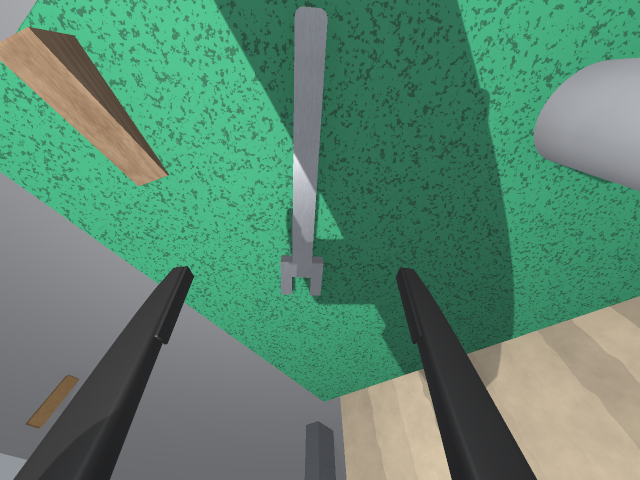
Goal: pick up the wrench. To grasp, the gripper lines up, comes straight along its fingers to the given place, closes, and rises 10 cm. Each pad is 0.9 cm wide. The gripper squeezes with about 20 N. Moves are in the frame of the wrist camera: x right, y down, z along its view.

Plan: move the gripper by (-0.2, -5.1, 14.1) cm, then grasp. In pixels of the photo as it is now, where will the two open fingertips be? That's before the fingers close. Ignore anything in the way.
(258, 206) and (354, 207)

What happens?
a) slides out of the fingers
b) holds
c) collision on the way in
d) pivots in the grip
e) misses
b

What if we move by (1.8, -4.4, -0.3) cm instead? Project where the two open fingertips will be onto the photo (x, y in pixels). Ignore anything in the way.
(225, 181) and (435, 184)

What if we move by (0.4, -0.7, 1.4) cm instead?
(211, 254) and (396, 255)

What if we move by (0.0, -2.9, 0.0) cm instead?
(191, 213) and (397, 216)

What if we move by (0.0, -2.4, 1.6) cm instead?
(206, 225) and (388, 227)

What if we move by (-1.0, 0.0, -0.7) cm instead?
(163, 273) and (381, 274)

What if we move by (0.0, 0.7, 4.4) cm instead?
(225, 273) and (377, 274)

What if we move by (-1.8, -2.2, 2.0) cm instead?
(177, 229) and (355, 231)

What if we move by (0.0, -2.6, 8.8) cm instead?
(245, 227) and (365, 228)
